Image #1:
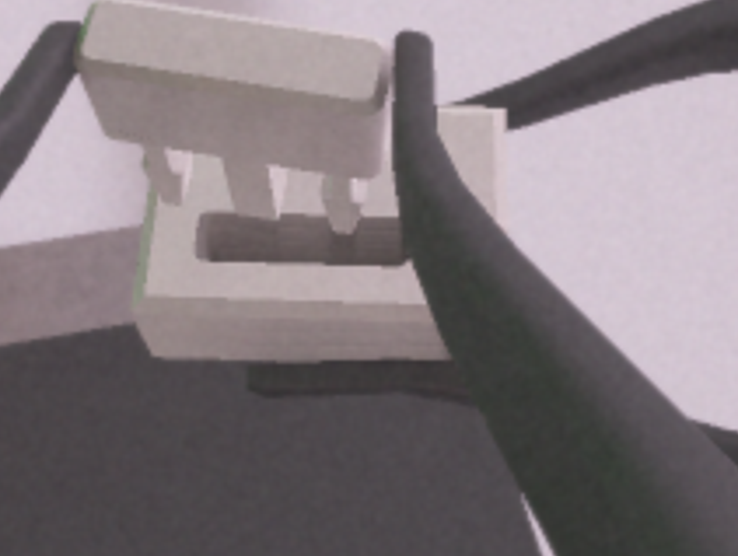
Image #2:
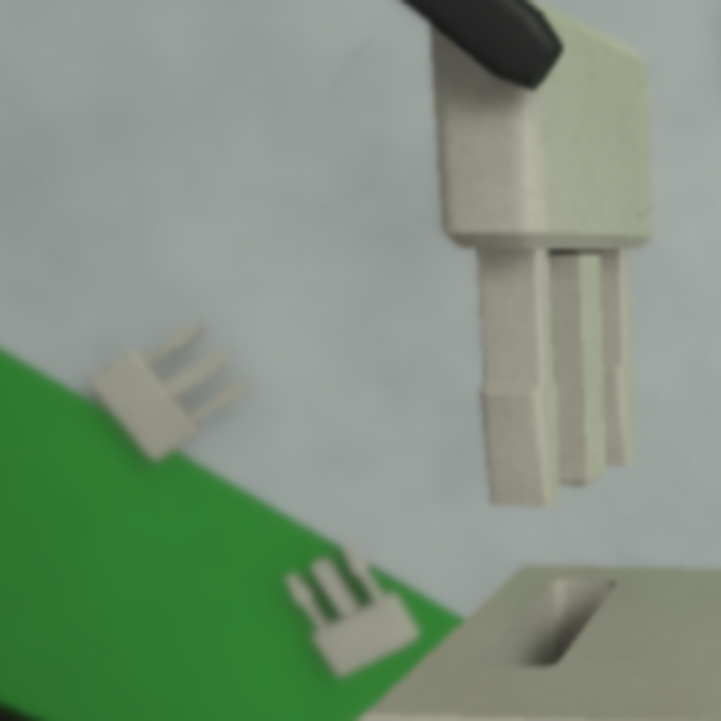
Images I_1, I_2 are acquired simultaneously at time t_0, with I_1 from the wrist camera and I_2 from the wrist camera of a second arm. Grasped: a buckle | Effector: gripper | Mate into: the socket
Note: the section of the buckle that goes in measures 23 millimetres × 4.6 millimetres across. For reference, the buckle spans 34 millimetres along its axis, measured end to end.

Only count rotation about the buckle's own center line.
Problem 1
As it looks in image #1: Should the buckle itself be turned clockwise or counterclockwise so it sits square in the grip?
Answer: counterclockwise
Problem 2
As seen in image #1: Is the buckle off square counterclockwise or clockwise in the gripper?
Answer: clockwise
